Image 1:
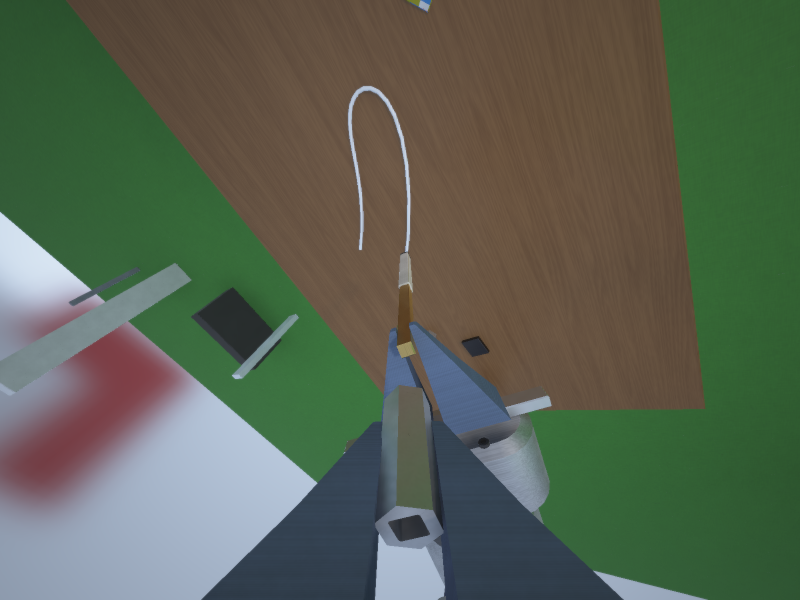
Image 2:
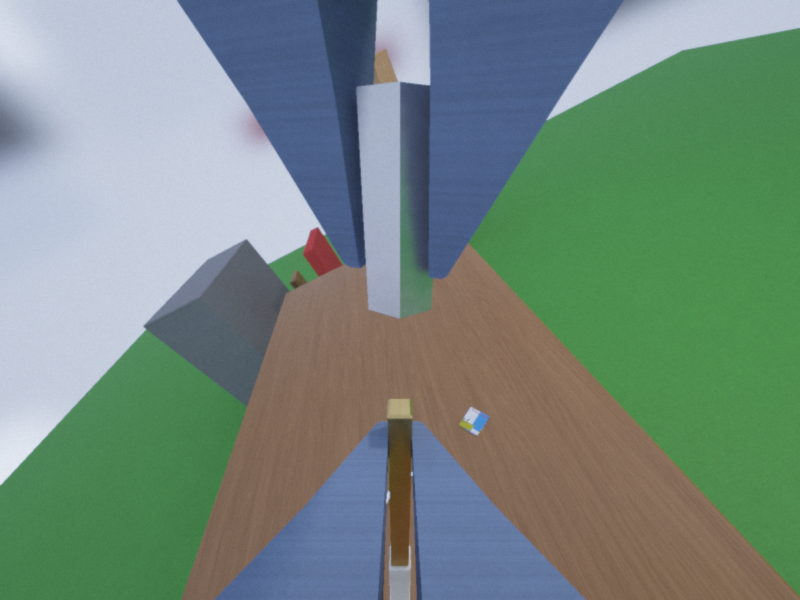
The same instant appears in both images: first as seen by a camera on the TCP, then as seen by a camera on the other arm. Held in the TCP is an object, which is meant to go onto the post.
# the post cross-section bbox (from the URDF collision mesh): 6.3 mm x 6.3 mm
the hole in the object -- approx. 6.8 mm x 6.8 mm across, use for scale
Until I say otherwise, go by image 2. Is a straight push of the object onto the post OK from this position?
Yes. It's lined up and straight, so push it straight on.
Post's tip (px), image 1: (406, 350)
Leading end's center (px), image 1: (407, 401)
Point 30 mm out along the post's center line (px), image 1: (406, 401)
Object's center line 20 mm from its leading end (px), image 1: (408, 457)
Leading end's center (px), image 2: (399, 302)
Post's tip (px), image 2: (400, 406)
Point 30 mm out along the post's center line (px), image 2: (400, 301)
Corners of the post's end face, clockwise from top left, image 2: (389, 398), (410, 398), (410, 414), (389, 414)
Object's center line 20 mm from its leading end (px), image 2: (399, 202)
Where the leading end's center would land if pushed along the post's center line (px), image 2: (399, 407)
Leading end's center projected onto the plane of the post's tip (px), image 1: (406, 351)
